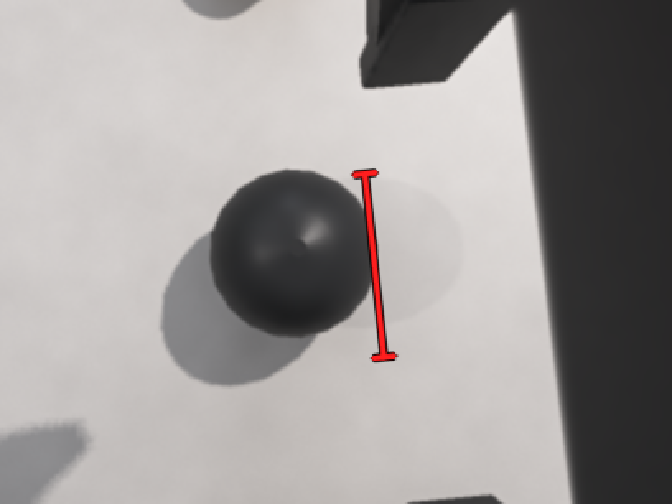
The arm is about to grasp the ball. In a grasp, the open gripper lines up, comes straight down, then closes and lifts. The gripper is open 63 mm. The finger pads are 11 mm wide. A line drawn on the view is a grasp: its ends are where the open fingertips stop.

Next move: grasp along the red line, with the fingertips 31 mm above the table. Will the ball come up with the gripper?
No
